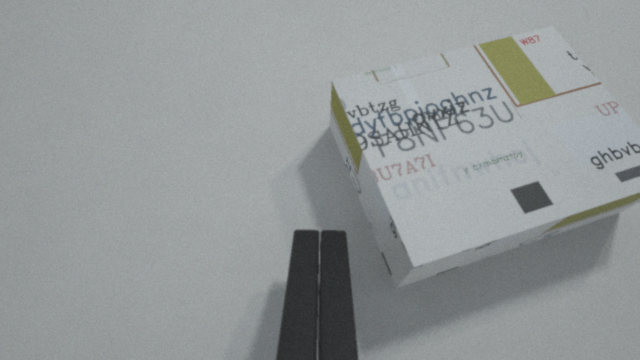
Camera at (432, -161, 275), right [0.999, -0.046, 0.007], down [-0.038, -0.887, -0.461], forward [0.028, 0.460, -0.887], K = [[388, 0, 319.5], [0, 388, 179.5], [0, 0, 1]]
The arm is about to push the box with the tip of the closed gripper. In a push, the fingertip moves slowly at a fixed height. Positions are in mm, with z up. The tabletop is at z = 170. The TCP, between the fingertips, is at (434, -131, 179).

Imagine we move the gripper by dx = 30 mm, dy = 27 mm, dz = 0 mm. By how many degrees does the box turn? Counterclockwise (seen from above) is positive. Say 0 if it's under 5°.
-11

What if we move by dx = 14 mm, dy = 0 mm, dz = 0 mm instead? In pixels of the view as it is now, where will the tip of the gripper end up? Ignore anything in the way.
(373, 244)
